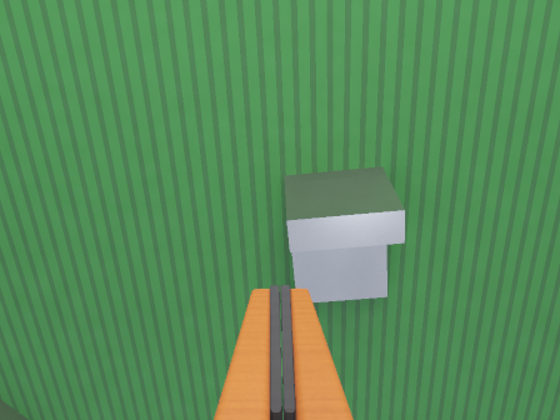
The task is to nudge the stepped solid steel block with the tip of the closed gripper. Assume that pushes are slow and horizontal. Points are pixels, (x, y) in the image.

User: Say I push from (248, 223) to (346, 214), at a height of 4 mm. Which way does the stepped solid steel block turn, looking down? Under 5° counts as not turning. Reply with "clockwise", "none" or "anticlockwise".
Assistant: none
